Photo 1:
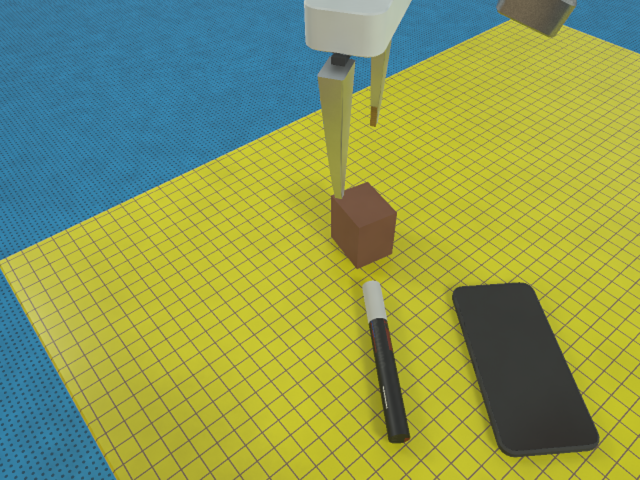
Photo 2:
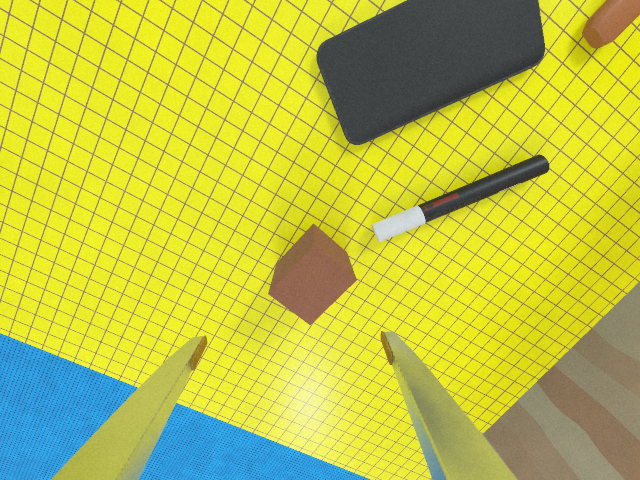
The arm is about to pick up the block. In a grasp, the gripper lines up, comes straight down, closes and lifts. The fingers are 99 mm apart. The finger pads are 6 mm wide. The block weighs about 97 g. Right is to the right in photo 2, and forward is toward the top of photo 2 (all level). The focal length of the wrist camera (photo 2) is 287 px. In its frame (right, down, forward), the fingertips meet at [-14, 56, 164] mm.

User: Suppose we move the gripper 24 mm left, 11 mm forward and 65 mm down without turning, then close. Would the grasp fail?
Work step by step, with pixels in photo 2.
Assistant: Open fingertips: [202, 272] and [331, 270]
Their height above the table: 31 mm
Way in: a finger hits the block at [335, 281].
Answer: Yes.

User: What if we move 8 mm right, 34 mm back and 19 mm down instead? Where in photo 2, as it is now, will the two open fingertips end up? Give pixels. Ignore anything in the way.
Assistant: [235, 363] and [381, 359]

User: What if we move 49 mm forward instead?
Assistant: [195, 259] and [386, 256]

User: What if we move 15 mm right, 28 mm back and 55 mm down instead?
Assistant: [254, 323] and [379, 320]

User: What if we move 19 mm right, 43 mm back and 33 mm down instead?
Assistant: [257, 358] and [392, 355]

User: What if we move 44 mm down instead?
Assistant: [228, 300] and [366, 297]

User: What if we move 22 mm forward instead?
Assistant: [202, 305] and [383, 301]

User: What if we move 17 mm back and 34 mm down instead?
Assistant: [226, 328] and [367, 324]

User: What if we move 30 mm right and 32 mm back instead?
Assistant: [263, 382] and [425, 377]
